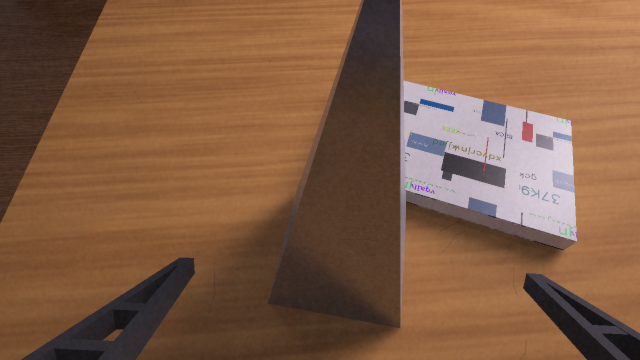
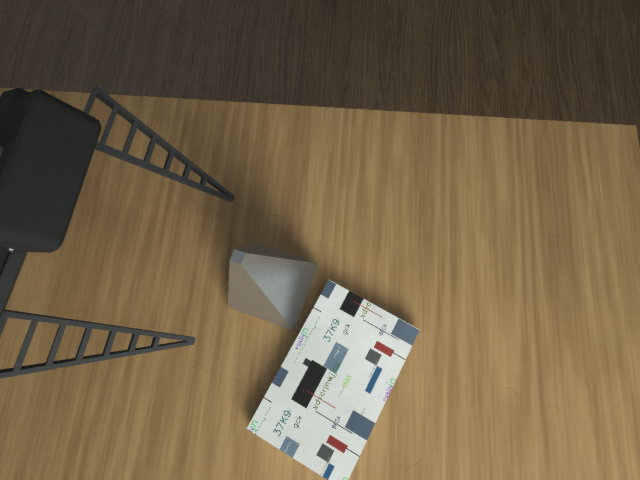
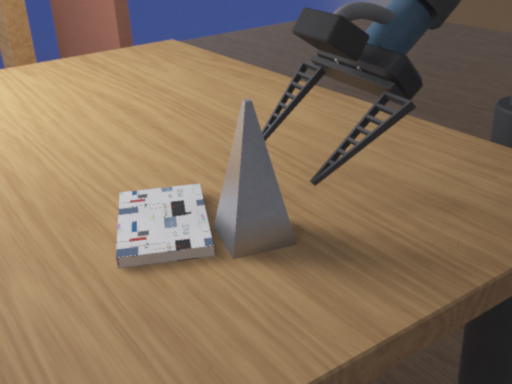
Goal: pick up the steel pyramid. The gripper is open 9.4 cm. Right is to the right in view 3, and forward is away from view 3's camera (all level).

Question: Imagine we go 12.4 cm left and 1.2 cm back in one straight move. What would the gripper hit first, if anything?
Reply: The steel pyramid
